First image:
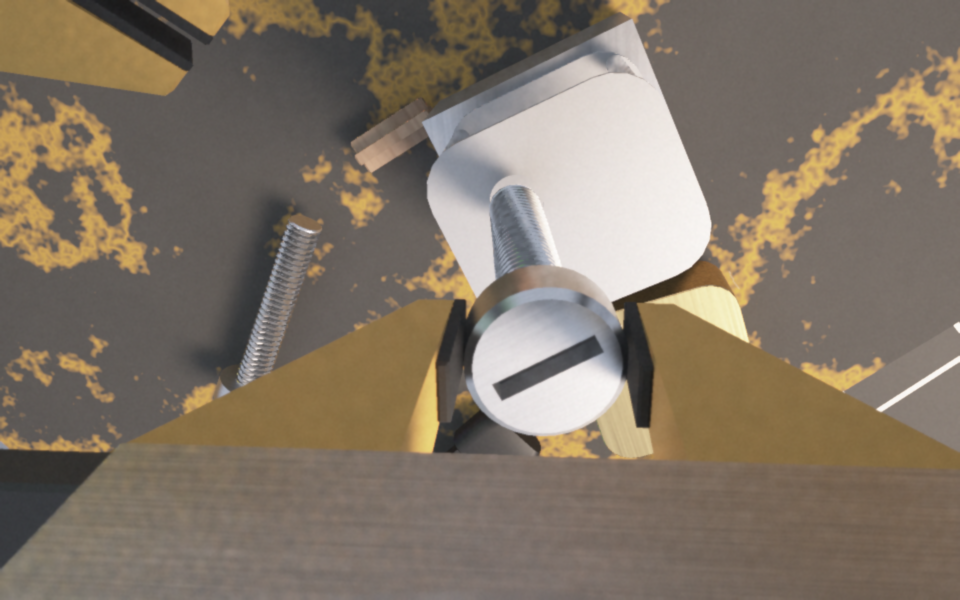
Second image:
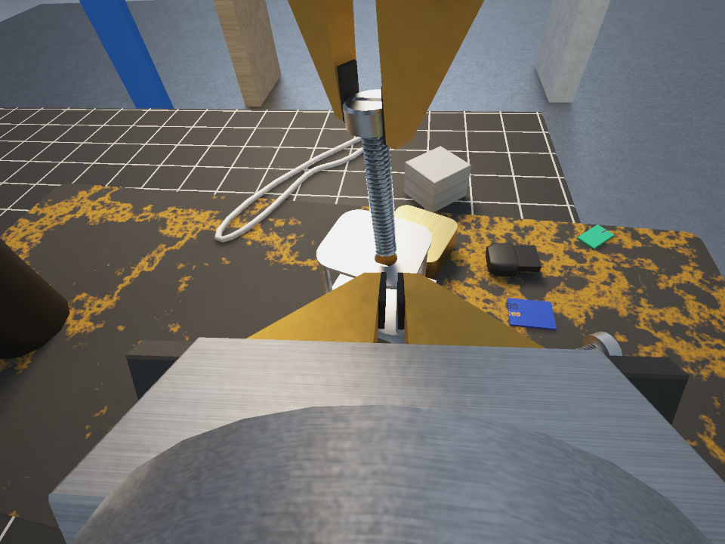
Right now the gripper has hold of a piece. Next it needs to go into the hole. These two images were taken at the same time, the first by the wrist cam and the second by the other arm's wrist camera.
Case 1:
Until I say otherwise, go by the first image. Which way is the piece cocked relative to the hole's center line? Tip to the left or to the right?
Left
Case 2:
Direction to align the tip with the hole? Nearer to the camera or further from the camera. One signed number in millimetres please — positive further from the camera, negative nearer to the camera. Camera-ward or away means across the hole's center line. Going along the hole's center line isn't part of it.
-0.1
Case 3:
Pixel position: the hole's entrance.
[516, 201]
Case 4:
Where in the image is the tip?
[515, 208]
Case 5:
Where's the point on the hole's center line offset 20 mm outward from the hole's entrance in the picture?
[513, 226]
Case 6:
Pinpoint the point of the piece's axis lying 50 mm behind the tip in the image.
[532, 292]
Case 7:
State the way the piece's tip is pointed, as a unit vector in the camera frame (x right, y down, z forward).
[-0.02, -0.38, 0.92]
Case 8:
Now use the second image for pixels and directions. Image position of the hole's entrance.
[385, 257]
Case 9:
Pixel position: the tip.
[386, 249]
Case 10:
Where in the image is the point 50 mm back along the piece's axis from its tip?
[377, 164]
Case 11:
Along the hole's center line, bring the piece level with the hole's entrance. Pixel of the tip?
[386, 257]
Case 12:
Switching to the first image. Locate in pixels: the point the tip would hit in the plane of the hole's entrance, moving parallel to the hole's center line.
[516, 201]
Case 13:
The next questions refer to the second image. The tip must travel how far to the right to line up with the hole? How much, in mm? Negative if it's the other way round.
-0.1
